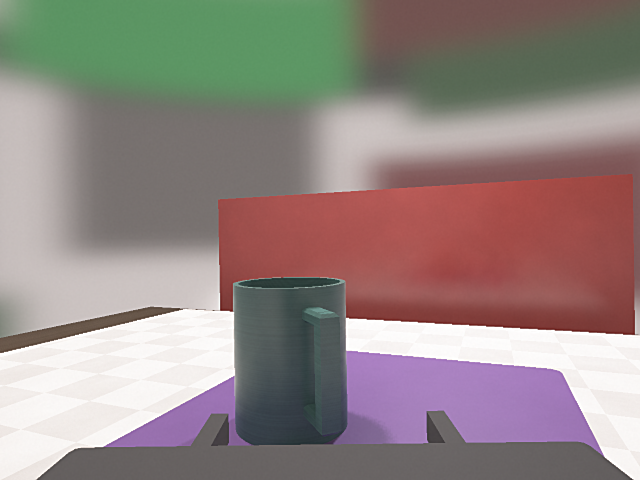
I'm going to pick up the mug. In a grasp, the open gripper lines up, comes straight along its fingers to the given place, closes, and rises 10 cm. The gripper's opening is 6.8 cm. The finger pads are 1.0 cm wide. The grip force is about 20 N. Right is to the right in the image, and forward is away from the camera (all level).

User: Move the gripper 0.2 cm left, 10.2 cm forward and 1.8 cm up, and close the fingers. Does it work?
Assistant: Yes.
